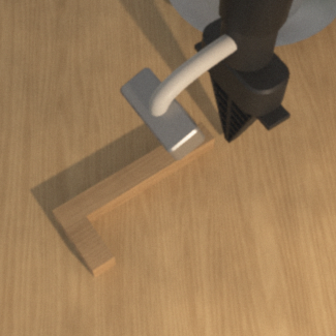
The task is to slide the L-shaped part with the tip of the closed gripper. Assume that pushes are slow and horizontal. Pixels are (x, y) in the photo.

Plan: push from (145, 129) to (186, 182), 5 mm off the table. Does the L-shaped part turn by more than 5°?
Yes.
